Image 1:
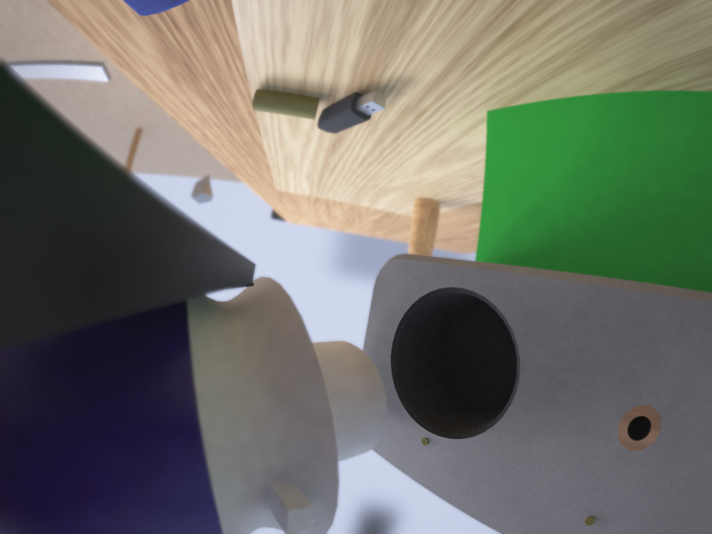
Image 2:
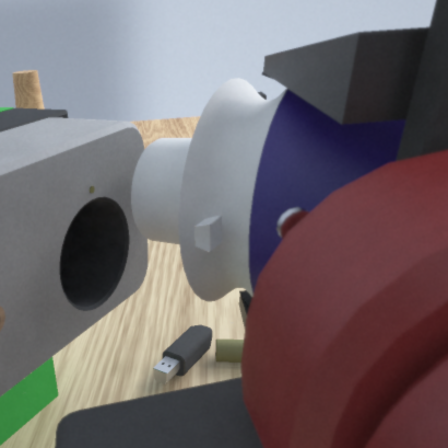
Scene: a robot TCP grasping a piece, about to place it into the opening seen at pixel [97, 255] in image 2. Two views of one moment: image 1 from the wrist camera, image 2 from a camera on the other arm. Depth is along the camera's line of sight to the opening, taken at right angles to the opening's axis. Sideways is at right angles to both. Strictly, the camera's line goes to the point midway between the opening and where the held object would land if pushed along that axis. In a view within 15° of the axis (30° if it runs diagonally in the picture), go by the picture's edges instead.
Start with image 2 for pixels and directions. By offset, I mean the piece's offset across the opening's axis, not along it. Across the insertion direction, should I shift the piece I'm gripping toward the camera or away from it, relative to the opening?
I should shift it toward the camera.
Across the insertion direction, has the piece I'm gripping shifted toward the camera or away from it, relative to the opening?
It has shifted away from the camera.
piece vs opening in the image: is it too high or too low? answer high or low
high
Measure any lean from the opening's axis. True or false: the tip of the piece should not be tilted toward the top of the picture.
False
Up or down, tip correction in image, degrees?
Up 3°
